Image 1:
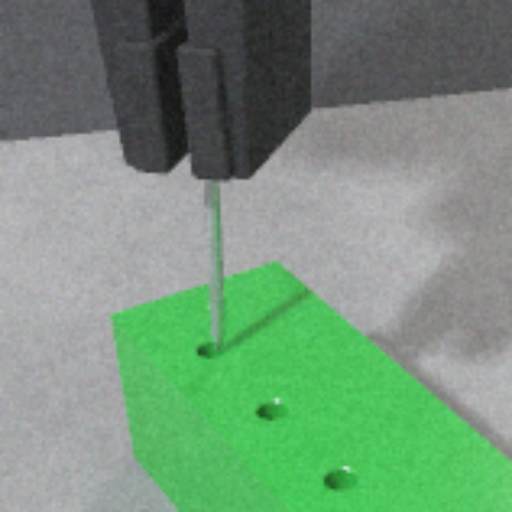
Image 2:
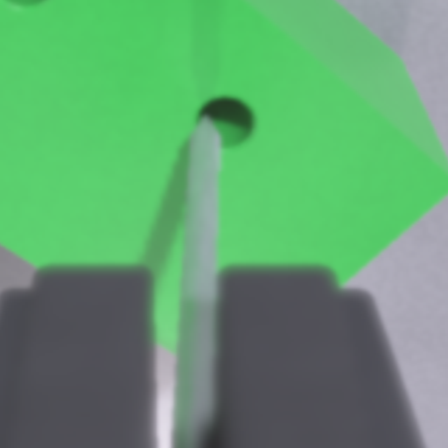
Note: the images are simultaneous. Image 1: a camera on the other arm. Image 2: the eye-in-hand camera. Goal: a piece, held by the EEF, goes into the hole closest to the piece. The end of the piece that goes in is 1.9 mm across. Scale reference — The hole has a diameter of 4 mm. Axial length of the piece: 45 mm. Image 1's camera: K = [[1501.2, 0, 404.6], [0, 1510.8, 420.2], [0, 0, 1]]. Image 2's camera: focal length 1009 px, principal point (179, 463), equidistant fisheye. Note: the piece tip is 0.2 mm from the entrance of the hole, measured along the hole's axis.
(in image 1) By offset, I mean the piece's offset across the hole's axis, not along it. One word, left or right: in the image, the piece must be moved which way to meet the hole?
left

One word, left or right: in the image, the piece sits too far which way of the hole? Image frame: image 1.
right

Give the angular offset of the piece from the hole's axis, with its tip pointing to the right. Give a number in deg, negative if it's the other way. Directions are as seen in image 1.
-3.8

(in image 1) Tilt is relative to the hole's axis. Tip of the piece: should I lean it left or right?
Right.

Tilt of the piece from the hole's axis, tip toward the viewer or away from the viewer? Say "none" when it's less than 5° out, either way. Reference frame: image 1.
none

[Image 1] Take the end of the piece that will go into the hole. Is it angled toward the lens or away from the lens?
Toward the lens

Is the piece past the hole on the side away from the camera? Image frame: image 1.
No

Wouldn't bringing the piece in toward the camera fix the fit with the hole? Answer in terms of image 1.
No
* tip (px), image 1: (219, 351)
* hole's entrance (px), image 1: (212, 348)
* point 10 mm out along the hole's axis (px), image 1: (203, 282)
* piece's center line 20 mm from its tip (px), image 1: (212, 211)
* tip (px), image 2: (205, 117)
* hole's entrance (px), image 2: (225, 124)
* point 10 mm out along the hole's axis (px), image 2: (230, 195)
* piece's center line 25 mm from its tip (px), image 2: (195, 367)
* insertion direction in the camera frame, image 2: [0.00, -0.71, 0.70]
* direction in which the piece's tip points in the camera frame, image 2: [0.04, -0.76, 0.65]
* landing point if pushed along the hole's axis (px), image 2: (205, 116)
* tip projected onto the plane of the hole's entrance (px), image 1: (219, 352)

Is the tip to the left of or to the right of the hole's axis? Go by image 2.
left

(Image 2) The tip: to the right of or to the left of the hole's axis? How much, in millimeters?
left, 1 mm
